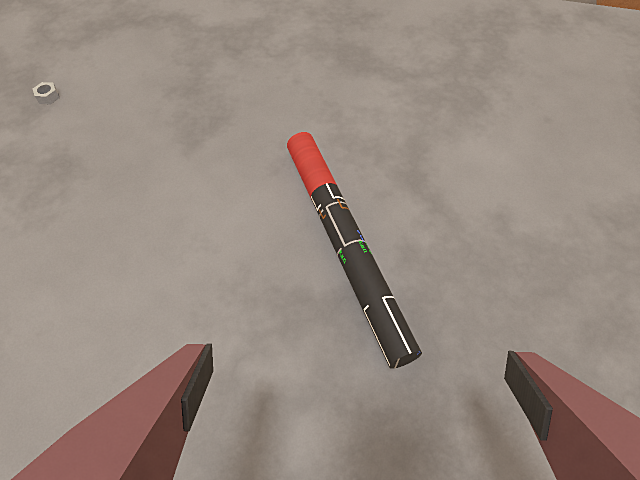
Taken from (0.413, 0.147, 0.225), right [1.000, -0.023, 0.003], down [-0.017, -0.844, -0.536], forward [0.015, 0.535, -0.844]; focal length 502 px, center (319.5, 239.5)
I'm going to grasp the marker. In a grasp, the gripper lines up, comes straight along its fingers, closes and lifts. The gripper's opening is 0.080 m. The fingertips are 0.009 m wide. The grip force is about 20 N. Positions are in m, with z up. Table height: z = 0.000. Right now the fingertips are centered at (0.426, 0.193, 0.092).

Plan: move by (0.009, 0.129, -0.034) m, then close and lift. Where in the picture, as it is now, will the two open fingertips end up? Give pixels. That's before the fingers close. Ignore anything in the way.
(269, 115) and (440, 119)

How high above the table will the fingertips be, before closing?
0.058 m

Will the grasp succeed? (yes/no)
no
